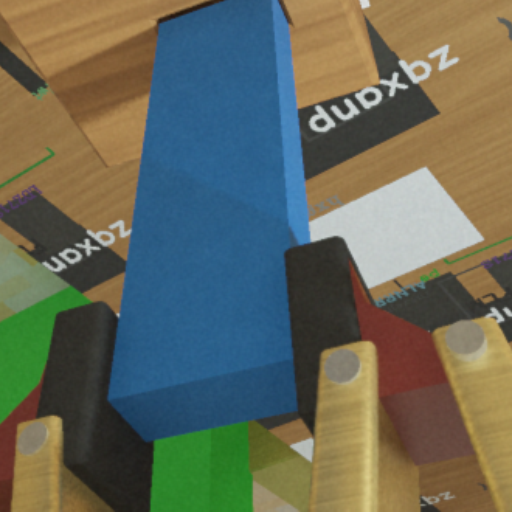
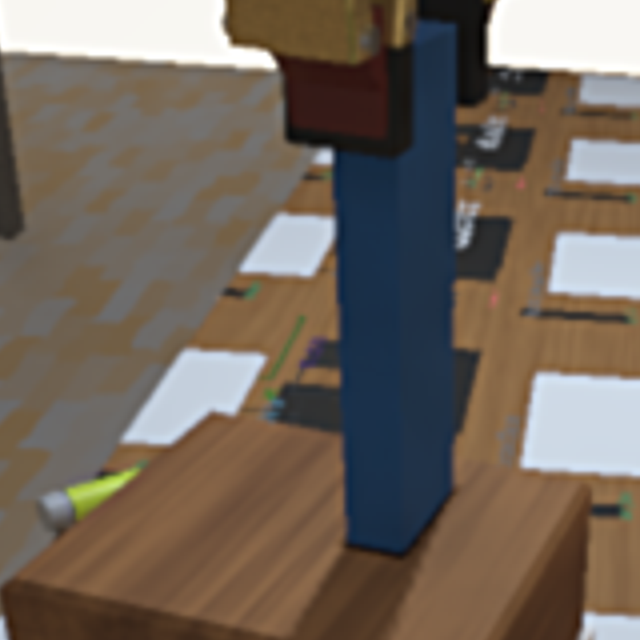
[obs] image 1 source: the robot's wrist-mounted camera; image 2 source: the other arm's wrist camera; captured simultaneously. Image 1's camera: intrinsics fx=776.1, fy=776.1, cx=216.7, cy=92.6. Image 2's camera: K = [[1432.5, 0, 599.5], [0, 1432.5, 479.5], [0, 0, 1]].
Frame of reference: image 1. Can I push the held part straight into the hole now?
Yes. It's lined up and straight, so guide it straight in.

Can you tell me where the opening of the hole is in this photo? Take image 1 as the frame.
(222, 24)

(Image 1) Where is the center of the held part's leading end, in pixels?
(224, 24)

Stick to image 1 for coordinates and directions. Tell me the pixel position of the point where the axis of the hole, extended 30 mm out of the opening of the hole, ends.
(221, 100)

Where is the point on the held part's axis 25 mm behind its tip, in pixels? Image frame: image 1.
(223, 86)

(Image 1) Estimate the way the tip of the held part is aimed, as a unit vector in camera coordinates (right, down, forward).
[0.02, -0.62, 0.79]

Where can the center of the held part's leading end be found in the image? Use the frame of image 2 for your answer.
(401, 513)

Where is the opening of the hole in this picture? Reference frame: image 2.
(400, 515)

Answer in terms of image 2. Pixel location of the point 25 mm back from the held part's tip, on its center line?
(400, 409)

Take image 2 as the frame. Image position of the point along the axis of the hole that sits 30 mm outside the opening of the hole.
(399, 389)

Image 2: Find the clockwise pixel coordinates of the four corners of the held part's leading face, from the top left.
(400, 477), (453, 487), (403, 553), (345, 541)

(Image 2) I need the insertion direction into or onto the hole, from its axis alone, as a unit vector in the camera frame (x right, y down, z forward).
[-0.06, 0.87, 0.49]

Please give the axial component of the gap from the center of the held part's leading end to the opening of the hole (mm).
0.2

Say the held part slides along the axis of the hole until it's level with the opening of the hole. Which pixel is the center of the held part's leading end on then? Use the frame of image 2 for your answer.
(401, 514)

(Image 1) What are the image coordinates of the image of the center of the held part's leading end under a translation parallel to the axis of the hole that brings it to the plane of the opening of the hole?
(224, 24)
